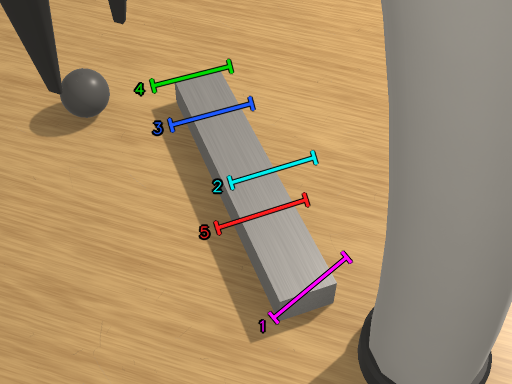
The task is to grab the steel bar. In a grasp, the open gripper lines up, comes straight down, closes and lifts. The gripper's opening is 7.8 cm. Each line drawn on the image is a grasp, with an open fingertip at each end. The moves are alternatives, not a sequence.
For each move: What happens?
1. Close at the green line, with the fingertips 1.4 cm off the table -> The fingers miss it, and close on air.
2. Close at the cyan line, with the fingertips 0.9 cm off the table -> A finger hits the steel bar on the way in.
